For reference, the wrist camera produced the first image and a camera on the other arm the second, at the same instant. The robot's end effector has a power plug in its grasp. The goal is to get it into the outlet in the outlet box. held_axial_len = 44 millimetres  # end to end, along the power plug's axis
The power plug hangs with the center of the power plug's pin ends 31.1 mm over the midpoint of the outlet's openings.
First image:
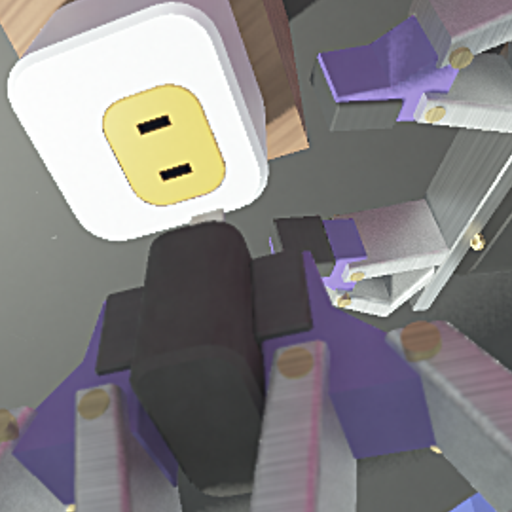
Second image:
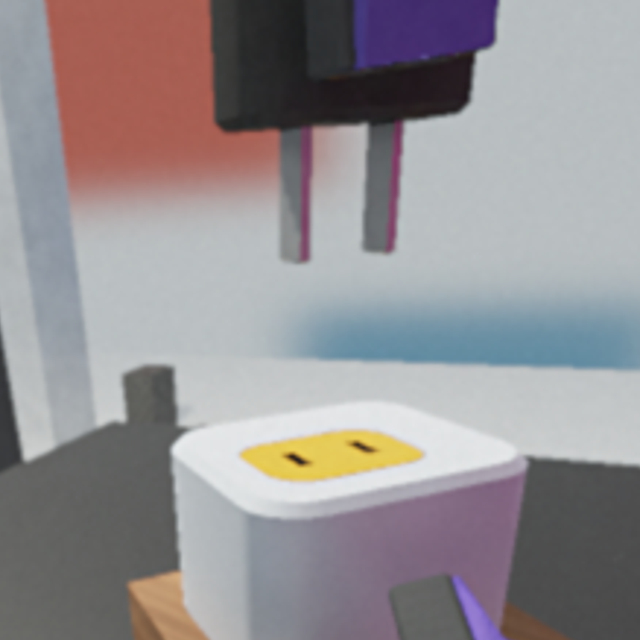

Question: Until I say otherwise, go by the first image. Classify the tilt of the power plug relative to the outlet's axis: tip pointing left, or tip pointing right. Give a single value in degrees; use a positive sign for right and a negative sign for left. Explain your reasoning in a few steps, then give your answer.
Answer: Tip at (219, 240)
30 mm back along its center line: (216, 357)
If it were straight, that would be at (213, 357)
The difference has a component of 3.9 px right
At about 6.57 px/mm, that's 3.9 / 6.57 = 0.6 mm
Its rear end leans asin(0.6 / 30) = 1° that way, so its tip points left
Final answer: -1
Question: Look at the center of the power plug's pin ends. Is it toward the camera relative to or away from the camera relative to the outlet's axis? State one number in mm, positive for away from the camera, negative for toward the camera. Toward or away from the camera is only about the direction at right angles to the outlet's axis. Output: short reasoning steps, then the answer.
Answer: The first image: tip at (219, 240), outlet at (165, 149)
The second image: tip at (336, 258), outlet at (329, 453)
Let g be the gap along the axis, d the offset away from the first image's camera, and s the offset to the right in the first image
s ≈ 13.3 mm
In the first image it looks 14.6 mm out along the axis: 0.49 g + 0.87 d - 0.08 s = 14.6
In the second image it looks 25.7 mm out along the axis: 0.95 g - 0.02 d - 0.3 s = 25.7
Solving: g = 31.3 mm, d = 0.4 mm
Final answer: +0.4
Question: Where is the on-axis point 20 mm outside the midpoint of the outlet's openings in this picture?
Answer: (155, 197)
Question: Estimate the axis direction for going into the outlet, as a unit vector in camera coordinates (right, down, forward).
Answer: [0.07, -0.60, 0.80]
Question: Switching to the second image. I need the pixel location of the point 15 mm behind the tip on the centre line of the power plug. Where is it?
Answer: (341, 125)
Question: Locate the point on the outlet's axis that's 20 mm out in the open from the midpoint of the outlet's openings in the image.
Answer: (333, 329)
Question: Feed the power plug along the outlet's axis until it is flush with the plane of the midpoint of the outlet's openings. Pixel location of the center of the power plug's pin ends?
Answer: (329, 479)
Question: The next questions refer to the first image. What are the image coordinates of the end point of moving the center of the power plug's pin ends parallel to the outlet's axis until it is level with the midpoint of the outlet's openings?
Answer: (223, 158)
